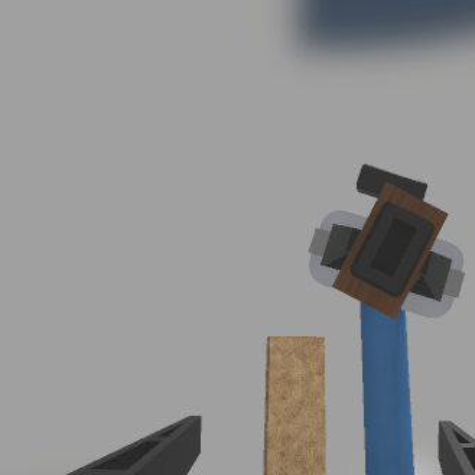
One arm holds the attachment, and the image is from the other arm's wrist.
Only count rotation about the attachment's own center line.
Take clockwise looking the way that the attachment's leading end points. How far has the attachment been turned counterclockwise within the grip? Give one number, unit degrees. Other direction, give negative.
10

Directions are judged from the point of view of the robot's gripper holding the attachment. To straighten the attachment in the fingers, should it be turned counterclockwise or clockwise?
clockwise

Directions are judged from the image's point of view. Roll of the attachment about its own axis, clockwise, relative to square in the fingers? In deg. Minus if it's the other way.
10
